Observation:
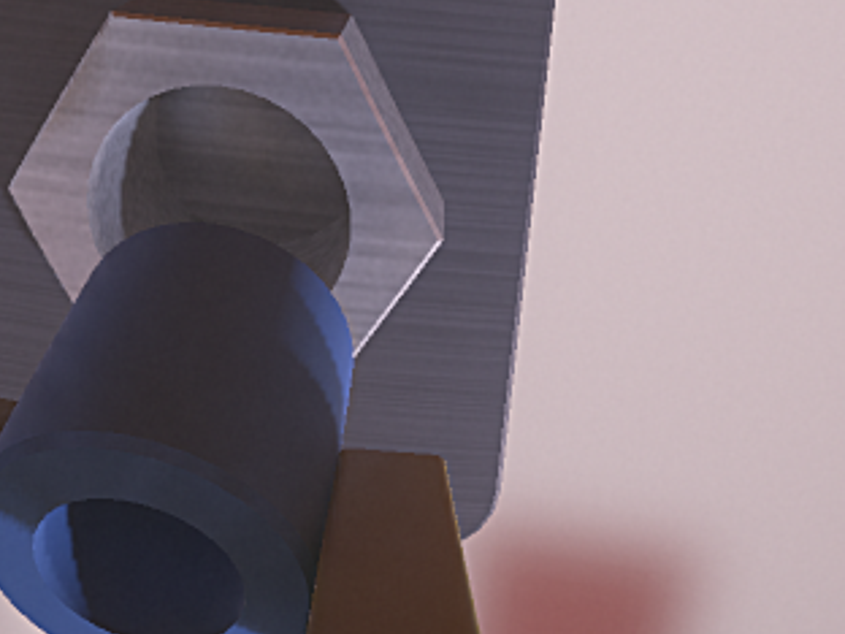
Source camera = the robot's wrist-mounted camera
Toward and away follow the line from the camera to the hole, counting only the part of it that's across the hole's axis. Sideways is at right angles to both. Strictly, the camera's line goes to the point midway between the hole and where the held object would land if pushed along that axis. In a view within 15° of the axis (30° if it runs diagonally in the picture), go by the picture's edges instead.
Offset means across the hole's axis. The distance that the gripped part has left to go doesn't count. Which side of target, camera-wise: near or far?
Far.

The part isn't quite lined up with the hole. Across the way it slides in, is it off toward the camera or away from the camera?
away

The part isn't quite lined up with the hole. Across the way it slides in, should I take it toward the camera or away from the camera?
toward

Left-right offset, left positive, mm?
-4 mm

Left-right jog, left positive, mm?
4 mm

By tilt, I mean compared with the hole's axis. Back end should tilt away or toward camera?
toward

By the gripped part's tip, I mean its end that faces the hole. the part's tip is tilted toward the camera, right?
yes

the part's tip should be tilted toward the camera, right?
no
